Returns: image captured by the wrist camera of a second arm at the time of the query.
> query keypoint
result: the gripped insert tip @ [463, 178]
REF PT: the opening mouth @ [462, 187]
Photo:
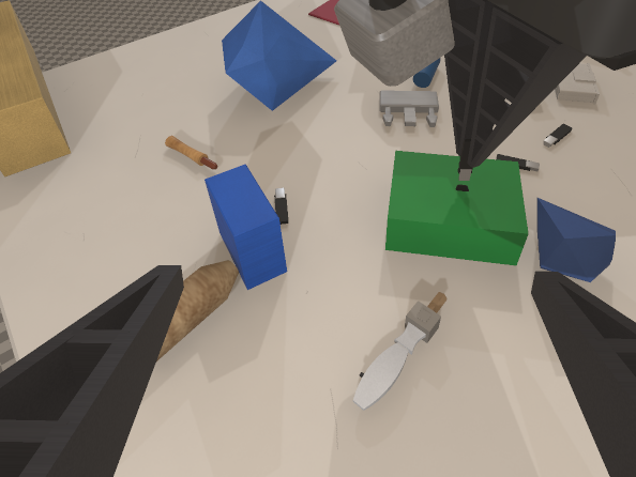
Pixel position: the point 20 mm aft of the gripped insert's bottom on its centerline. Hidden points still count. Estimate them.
[469, 149]
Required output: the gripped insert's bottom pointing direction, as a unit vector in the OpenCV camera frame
[0.02, 0.77, 0.64]
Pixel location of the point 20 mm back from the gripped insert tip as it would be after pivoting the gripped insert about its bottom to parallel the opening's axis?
[469, 150]
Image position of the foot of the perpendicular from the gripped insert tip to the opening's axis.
[463, 180]
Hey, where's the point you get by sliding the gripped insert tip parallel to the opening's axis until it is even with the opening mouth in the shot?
[462, 185]
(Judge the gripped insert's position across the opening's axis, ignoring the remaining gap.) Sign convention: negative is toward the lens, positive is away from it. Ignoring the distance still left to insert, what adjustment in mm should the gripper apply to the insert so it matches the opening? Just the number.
-2
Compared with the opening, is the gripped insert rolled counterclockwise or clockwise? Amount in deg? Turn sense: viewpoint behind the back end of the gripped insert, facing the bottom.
Can't tell exactly from this view: somewhere between 16° clockwise and 17° counterclockwise. I'd look again from closer, or from another side.
